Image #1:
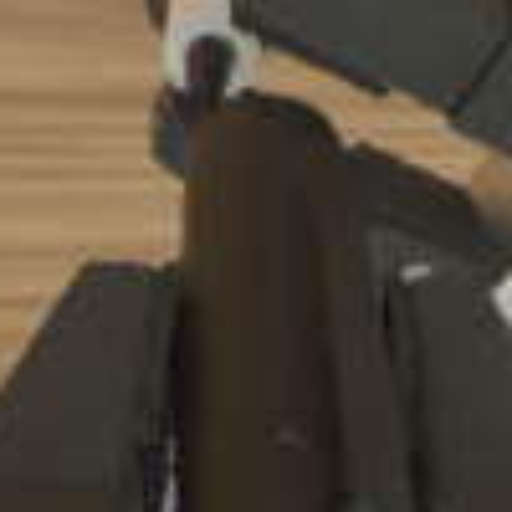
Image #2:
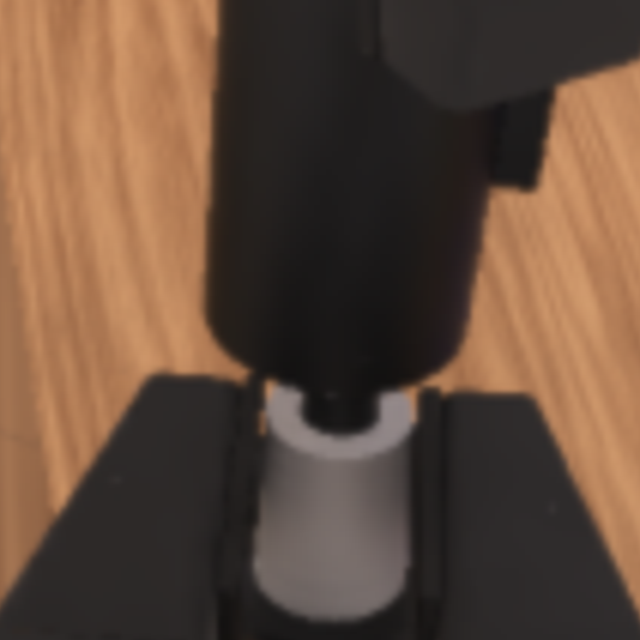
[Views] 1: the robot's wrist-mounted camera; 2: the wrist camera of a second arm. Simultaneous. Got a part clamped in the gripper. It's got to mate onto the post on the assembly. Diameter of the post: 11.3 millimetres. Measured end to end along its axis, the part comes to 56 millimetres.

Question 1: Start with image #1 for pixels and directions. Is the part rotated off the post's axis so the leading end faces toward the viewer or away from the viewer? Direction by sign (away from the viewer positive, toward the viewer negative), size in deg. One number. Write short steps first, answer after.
Leading end at [265, 162]
30 mm back along its center line: [277, 363]
If it were straight, that would be at [251, 366]
The difference has a component of 4.9 px toward the viewer
At about 9.47 px/mm, that's 4.9 / 9.47 = 0.5 mm
Its tail end leans asin(0.5 / 30) = 1° that way, so its leading end points away from the viewer
Answer: 1
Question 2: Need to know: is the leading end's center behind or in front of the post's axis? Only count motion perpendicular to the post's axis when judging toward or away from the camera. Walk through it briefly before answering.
Image #1: leading end at [265, 162], post at [202, 104]
Image #2: leading end at [335, 313], post at [347, 291]
Let g be the gap along the axis, d the offset away from image #1's camera, and s the offset to the right in image #1
s ≈ 6.8 mm
In image #1 it looks 4.6 mm out along the axis: 0.5 g + 0.86 d - 0.05 s = 4.6
In image #2 it looks -1.4 mm out along the axis: 0.83 g - 0.23 d - 0.51 s = -1.4
Solving: g = 3.5 mm, d = 3.7 mm
Answer: behind
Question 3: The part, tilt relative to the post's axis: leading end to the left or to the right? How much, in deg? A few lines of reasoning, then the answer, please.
Leading end at [265, 162]
30 mm back along its center line: [277, 363]
If it were straight, that would be at [251, 366]
The difference has a component of 26.0 px to the right
At about 12.82 px/mm, that's 26.0 / 12.82 = 2.0 mm
Its tail end leans asin(2.0 / 30) = 4° that way, so its leading end points to the left
Answer: 4° left
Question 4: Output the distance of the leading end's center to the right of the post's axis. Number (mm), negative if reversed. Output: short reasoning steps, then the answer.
Leading end at [265, 162], post at [202, 104]
Gap along the axis ≈ 3.5 mm
Pushed straight on, it lands at [266, 143]
Its miss has a component of 68.0 px to the right
Scale that way ≈ 10.06 px/mm
Offset = 68.0 / 10.06 = 6.8 mm
Answer: 6.8
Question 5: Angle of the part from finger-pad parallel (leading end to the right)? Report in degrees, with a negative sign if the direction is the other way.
-4
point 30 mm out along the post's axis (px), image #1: [172, 292]
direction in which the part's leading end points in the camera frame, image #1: [-0.06, -0.41, 0.91]
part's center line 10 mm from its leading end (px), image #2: [351, 171]
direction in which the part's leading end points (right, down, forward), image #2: [-0.09, 0.86, 0.49]
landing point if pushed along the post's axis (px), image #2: [332, 360]
